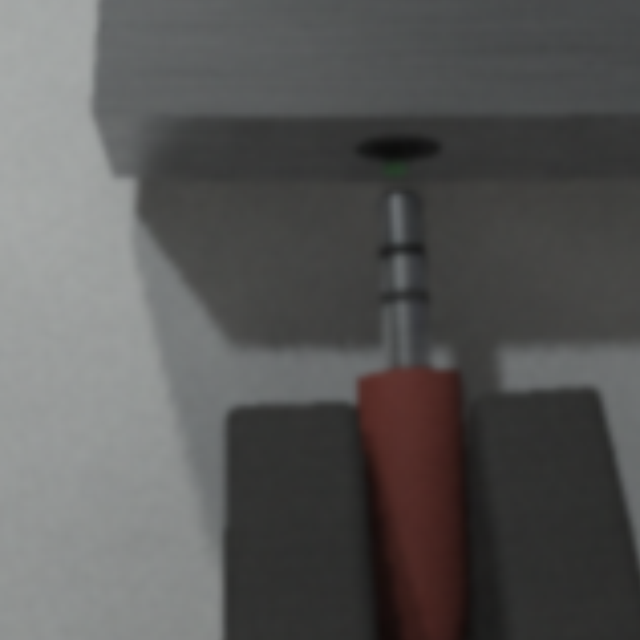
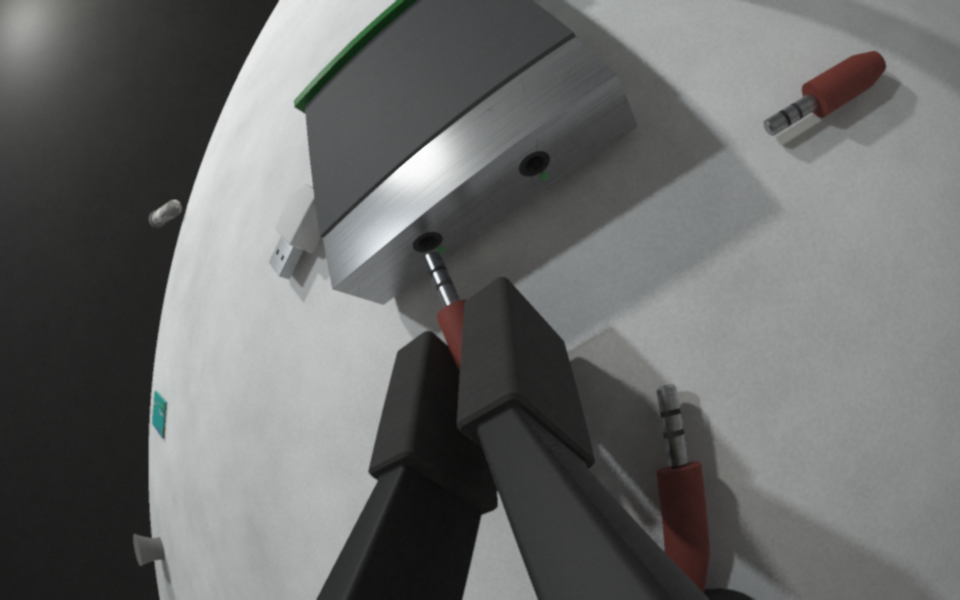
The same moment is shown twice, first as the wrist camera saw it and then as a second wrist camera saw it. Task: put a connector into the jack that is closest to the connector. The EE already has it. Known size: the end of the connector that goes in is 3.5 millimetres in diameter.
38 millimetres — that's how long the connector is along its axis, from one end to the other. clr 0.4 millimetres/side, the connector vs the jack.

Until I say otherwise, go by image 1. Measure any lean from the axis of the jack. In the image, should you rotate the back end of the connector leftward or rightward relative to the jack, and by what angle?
Leftward, 3°
